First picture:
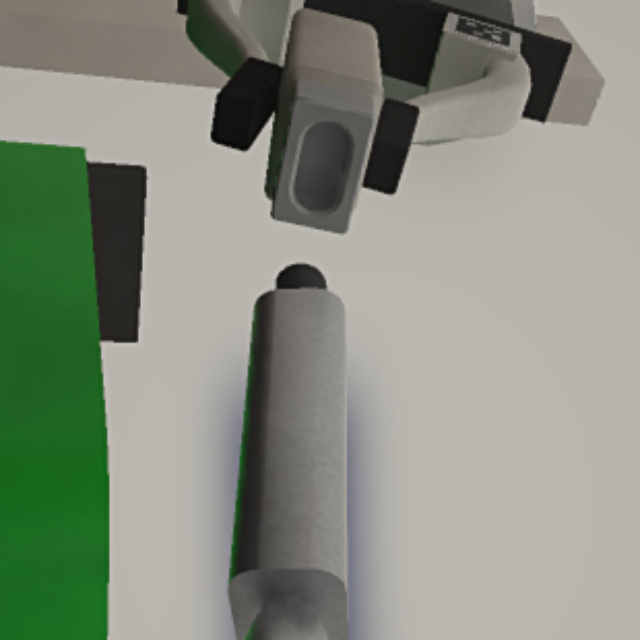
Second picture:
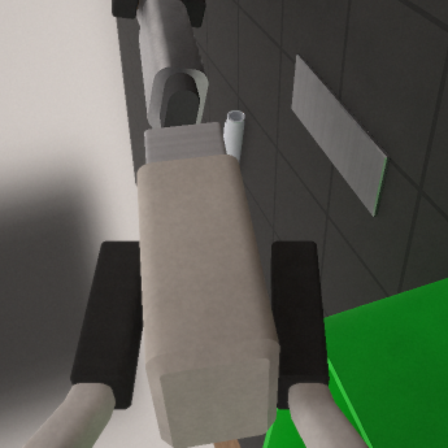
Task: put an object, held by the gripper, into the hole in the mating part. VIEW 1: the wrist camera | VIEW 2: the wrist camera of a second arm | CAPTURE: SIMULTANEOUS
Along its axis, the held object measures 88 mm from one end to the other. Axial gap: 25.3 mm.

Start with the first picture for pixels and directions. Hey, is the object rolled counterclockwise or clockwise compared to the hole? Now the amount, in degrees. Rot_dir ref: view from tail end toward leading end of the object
counterclockwise, 14 degrees
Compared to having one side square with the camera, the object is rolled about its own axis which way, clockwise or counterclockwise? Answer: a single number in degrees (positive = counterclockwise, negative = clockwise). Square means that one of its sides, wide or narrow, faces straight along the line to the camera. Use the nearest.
+5
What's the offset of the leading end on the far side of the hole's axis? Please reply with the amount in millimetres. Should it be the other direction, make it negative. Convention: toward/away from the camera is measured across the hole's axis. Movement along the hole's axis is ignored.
+9.0
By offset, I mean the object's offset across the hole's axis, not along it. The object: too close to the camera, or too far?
Too far
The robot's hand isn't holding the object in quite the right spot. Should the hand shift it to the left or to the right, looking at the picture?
It should shift it to the right.
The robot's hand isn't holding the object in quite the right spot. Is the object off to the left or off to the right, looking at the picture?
It's off to the left.
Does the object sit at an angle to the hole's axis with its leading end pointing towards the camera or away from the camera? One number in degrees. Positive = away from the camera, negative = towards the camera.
-9
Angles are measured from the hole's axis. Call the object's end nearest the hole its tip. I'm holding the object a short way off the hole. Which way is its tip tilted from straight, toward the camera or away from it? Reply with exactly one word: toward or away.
toward
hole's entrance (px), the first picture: [321, 169]
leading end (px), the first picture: [302, 303]
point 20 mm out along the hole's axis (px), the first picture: [319, 227]
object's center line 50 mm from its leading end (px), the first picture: [290, 594]
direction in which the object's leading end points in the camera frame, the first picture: [-0.01, -0.76, 0.65]
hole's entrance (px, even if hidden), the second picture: [186, 167]
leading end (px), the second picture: [181, 118]
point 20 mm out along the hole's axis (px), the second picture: [177, 98]
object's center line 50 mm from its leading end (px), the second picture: [163, 28]
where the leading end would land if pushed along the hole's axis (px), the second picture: [192, 203]
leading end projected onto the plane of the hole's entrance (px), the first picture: [306, 224]
